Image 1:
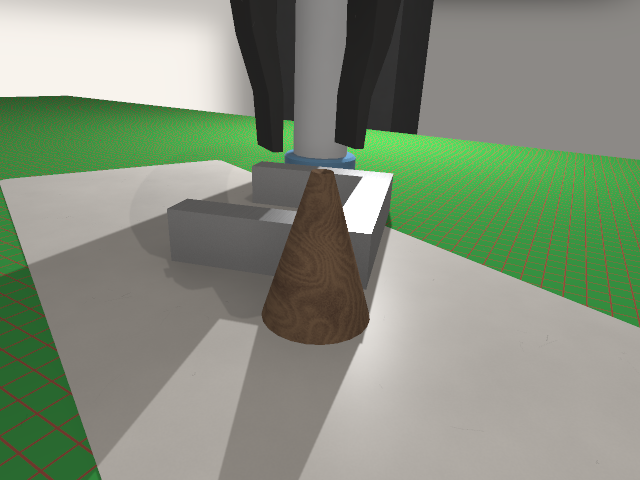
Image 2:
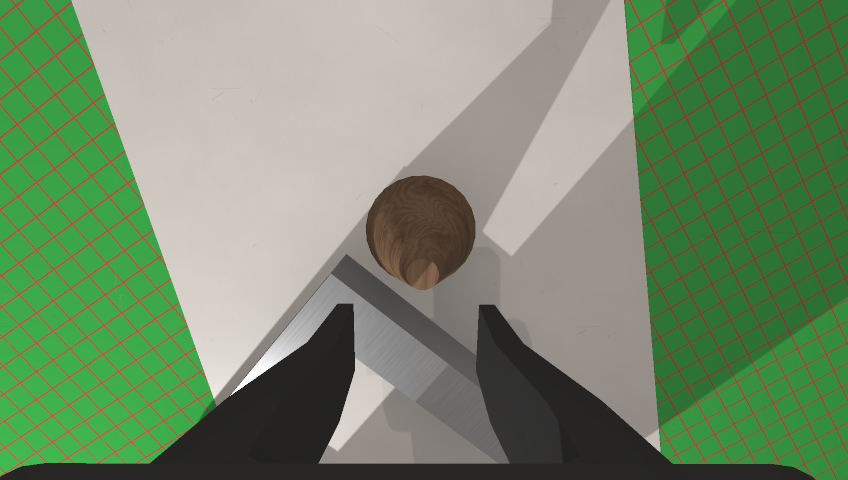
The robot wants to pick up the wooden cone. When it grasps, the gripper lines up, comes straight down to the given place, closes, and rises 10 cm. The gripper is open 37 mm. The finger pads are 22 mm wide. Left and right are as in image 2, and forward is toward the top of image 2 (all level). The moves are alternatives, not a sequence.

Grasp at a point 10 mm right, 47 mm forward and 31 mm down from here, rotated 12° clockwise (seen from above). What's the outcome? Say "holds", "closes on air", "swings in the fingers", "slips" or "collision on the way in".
closes on air

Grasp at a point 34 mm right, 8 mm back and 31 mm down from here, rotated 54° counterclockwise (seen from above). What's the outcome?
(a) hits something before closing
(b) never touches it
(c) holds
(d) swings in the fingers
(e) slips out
b

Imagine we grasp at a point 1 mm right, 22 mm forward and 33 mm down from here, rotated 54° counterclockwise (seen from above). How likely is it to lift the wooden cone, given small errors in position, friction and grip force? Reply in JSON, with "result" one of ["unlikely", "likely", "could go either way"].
{"result": "likely"}

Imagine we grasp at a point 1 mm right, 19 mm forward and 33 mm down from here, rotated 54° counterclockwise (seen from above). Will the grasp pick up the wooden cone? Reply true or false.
true

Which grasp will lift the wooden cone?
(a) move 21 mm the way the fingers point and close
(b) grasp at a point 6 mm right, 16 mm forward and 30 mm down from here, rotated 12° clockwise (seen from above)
(b)

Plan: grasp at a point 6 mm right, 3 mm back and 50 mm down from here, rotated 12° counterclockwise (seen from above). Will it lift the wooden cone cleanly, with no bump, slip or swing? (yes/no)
no

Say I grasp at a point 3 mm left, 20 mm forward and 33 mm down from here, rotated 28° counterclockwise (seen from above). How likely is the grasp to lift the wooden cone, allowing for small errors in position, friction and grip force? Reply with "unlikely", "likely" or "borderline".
likely

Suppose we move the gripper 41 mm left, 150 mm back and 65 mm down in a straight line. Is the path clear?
No

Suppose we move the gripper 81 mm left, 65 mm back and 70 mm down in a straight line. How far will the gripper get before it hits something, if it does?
About 87 mm
